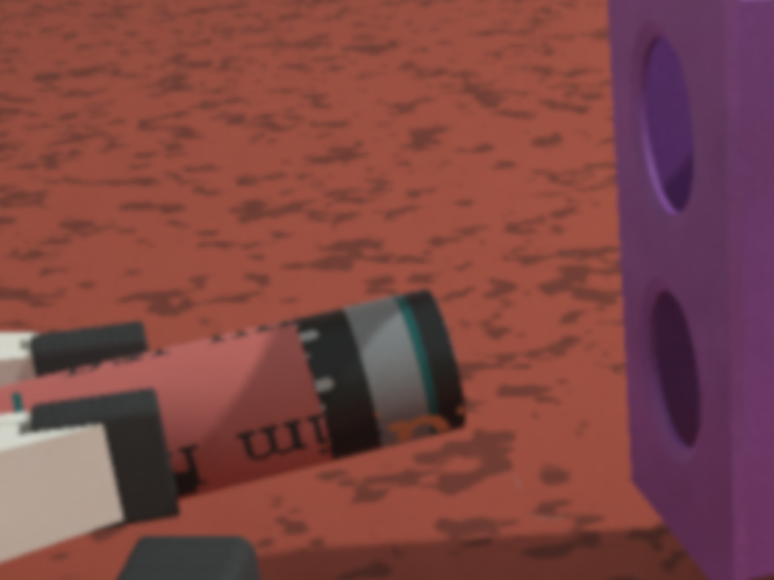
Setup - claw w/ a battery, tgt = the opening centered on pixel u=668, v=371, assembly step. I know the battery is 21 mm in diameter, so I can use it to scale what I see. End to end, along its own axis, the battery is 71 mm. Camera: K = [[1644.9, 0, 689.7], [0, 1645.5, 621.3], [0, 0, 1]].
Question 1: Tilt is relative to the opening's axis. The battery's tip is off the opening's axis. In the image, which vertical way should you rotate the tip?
Down
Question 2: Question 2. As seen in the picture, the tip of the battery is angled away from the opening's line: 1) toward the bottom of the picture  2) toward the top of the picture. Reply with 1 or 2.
2
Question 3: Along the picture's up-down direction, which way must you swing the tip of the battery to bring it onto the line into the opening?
Downward
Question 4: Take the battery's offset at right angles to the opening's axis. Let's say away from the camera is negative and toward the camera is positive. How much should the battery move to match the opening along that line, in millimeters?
+18.8 mm
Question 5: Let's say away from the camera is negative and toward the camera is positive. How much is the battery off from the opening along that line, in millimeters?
-18.8 mm
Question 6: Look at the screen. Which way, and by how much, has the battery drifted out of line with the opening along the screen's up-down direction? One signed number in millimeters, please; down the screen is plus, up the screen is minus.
-6.5 mm
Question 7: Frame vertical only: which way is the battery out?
Toward the top
